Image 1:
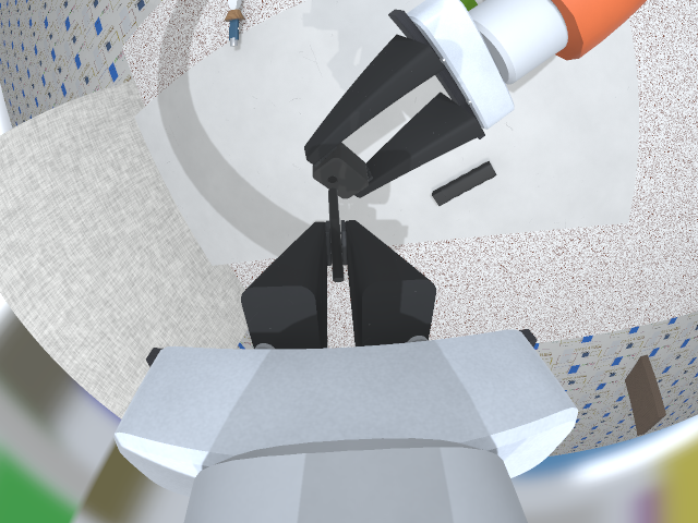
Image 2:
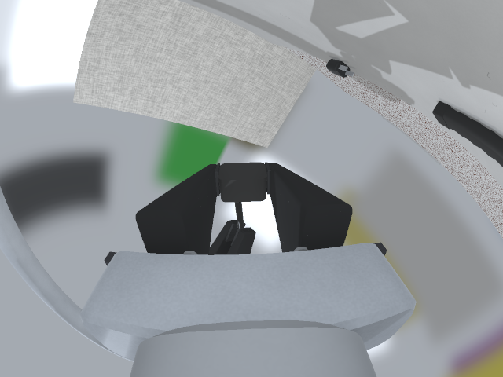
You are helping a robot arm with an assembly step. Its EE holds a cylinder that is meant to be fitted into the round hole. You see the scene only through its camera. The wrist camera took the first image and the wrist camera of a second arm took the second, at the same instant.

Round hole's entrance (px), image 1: [332, 180]
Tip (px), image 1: [332, 191]
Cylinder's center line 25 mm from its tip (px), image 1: [334, 225]
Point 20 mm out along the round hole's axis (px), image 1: [333, 203]
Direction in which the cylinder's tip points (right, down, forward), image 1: [-0.08, -0.88, 0.47]
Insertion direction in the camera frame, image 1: [-0.06, -0.86, 0.50]
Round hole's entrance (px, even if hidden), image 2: [237, 190]
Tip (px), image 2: [237, 200]
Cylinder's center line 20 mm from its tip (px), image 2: [239, 218]
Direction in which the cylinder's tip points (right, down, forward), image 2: [-0.04, -0.80, -0.60]
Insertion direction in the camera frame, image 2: [0.00, -0.81, -0.59]
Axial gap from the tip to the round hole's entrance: 9.8 mm
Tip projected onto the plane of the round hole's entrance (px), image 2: [237, 190]
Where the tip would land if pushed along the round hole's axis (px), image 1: [332, 180]
